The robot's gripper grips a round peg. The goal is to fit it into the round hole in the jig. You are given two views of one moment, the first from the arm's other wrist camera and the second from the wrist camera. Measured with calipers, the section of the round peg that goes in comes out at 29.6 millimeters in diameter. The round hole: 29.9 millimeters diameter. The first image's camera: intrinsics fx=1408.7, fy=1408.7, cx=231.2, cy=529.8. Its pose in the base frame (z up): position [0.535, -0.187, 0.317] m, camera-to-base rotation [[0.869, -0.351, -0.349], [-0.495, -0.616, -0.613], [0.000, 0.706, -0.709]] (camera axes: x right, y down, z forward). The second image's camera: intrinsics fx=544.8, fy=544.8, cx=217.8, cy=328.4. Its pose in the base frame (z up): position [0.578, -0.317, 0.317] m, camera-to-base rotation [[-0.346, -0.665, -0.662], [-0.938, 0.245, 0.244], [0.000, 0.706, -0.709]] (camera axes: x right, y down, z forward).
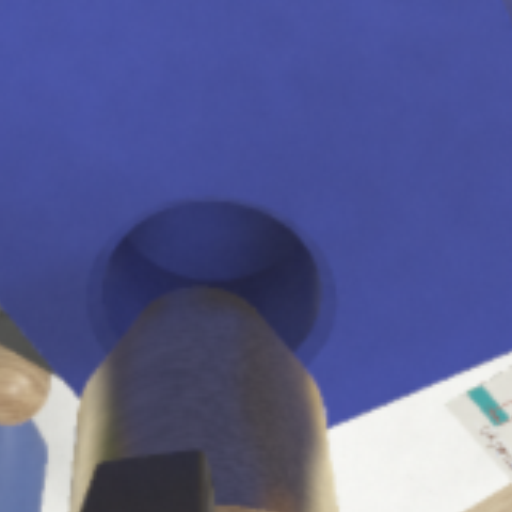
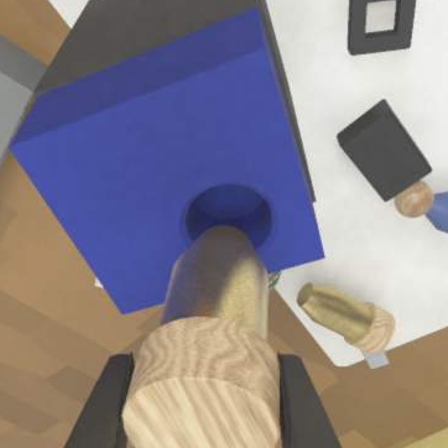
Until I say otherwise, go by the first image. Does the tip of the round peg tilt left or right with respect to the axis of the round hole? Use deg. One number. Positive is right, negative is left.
-2

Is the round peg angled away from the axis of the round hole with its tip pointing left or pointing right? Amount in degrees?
2° left

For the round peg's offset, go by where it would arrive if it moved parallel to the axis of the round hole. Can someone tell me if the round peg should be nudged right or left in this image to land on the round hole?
It should be nudged right.

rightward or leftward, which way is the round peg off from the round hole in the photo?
leftward

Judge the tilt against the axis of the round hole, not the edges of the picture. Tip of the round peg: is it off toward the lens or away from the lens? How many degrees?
Away from the lens, 5°

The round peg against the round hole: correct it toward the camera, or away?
away
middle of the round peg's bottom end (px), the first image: (199, 349)
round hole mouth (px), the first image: (211, 305)
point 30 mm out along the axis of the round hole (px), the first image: (209, 453)
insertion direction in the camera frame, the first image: [0.00, -0.71, 0.71]
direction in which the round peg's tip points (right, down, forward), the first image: [-0.03, -0.64, 0.77]
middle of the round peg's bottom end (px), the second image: (224, 249)
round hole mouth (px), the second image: (229, 226)
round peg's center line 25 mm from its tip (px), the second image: (217, 297)
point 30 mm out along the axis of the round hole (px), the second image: (230, 283)
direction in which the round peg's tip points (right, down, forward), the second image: [0.08, -0.67, 0.74]
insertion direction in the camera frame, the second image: [0.00, -0.71, 0.71]
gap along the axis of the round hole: 11.6 mm
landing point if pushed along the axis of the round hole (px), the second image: (223, 229)
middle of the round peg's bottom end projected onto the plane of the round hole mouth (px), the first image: (200, 296)

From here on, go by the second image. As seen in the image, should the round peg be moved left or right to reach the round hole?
Right

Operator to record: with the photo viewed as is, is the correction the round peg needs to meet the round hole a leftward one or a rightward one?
Rightward
